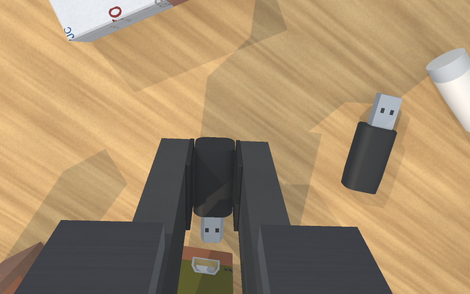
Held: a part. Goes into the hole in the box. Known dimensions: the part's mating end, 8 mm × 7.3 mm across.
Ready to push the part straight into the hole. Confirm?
No. Tilt the part's back end 6° right and 11° away from the camera, pivoting on its tip. Turn it 2° clockwise, as seen from its back end. Shift the part 7.4 mm towards the camera. Then slide it straight in.
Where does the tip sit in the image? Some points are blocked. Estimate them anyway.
(211, 236)
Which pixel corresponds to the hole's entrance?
(205, 265)
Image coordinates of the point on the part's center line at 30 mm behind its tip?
(214, 162)
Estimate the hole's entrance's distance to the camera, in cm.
13.5 cm
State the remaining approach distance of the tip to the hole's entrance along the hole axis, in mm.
7.4 mm
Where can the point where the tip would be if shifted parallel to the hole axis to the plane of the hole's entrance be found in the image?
(208, 254)
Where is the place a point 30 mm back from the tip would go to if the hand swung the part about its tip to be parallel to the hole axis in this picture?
(225, 157)
